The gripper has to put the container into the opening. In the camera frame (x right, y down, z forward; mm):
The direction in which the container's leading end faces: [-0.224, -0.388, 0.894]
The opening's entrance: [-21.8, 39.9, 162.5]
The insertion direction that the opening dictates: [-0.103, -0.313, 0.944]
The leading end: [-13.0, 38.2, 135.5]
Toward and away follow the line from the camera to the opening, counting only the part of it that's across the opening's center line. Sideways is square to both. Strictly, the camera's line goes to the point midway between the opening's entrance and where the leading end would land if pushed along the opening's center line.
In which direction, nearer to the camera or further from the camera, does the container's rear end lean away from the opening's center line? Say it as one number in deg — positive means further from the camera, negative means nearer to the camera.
5
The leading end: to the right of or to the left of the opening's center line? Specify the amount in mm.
5.6 mm right
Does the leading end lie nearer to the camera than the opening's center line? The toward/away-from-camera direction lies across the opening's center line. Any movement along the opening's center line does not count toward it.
yes
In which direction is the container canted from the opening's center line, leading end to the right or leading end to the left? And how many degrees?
7 degrees left
